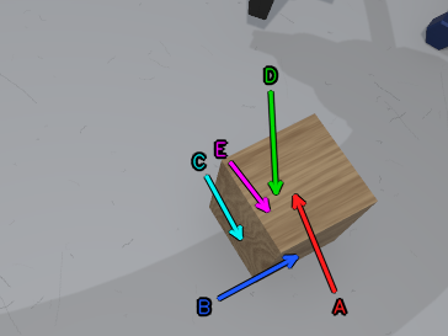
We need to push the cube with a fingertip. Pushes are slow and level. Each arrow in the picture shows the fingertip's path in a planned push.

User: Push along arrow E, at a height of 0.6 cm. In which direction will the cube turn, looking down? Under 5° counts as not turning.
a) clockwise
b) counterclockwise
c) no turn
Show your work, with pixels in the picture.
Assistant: The push goes from (231, 163) to (267, 210).
In the picture, it goes mostly down.
The center of mass is at (283, 204). Projected to the push's height, it's at (273, 219).
The push's line passes through the center of mass.
Pushing down, through the center of mass, slides it with almost no turn.
Answer: c
